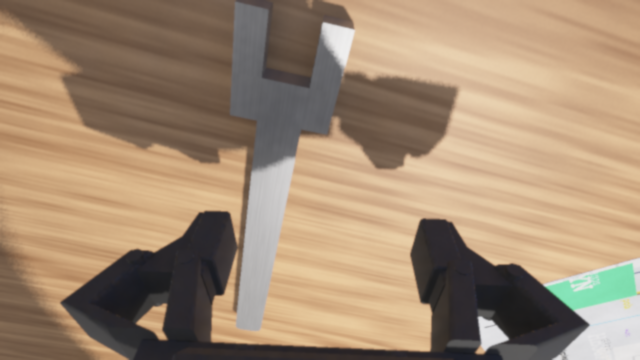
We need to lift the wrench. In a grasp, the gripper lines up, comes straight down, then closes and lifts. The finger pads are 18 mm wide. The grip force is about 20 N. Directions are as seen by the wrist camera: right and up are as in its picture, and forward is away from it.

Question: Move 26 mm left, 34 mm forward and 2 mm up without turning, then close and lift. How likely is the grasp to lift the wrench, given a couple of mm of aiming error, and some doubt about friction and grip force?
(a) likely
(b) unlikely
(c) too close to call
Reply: c
